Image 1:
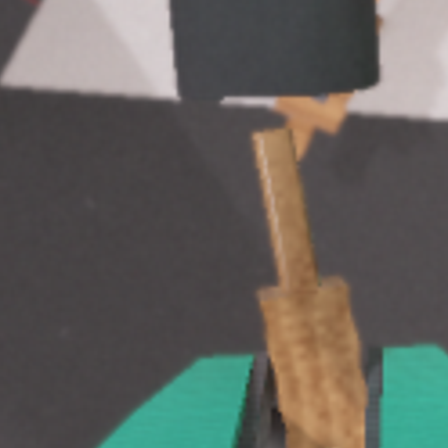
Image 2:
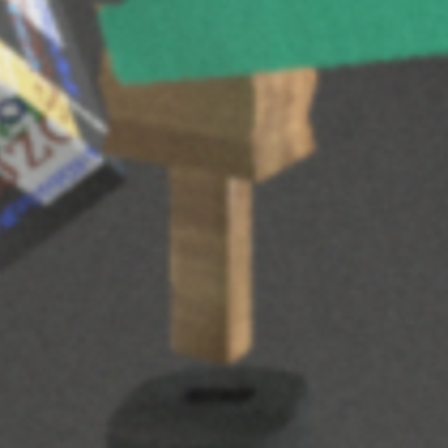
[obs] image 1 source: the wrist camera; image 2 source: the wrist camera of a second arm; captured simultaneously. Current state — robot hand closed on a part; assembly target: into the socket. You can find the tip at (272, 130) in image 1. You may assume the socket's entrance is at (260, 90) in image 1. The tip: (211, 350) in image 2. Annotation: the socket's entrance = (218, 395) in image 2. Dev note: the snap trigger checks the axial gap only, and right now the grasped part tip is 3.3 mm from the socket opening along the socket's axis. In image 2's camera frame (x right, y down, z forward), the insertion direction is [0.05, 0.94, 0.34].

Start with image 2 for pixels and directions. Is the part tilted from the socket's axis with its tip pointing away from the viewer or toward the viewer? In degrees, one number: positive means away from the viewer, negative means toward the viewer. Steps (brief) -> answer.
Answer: If it were straight, the part would be seen about 74° from end-on
It's seen about 65° from end-on
Its back end leans 74 - 65 = 9° toward the viewer, so its tip points away from the viewer
Answer: 9

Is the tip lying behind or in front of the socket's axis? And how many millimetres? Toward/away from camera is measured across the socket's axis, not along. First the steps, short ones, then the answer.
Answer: Image 2: tip at (211, 350), socket at (218, 395)
Image 1: tip at (272, 130), socket at (260, 90)
Let g be the gap along the axis, d the offset away from image 2's camera, and s the offset to the right in image 2
s ≈ -0.2 mm
In image 2 it looks 3.0 mm out along the axis: 0.96 g + 0.29 d = 3.0
In image 1 it looks 0.7 mm across the axis (right is positive): -0.86 d - 0.5 s = 0.7
Solving: g = 3.3 mm, d = -0.7 mm
Answer: 0.7 mm in front

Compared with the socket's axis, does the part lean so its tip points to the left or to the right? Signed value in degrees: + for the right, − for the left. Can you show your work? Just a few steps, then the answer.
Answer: Tip at (211, 350)
10 mm back along its center line: (209, 204)
If it were straight, that would be at (199, 198)
The difference has a component of 9.5 px to the right
At about 15.9 px/mm, that's 9.5 / 15.9 = 0.6 mm
Its back end leans asin(0.6 / 10) = 3° that way, so its tip points to the left
Answer: -3

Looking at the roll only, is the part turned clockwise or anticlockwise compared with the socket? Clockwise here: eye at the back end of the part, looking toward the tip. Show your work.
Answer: Across its tip, its midline runs from (182, 343) to (240, 357)
Matched to the socket, that would run from (178, 347) to (244, 352)
So it's rolled about 19° clockwise
Answer: clockwise
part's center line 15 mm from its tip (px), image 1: (304, 305)
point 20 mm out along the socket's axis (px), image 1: (278, 323)
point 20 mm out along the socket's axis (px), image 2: (194, 89)
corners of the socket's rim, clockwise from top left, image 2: (188, 387), (258, 387), (248, 403), (176, 403)
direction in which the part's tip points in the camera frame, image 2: [-0.02, 0.88, 0.48]
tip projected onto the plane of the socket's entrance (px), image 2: (214, 398)
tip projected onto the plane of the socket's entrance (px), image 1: (269, 90)
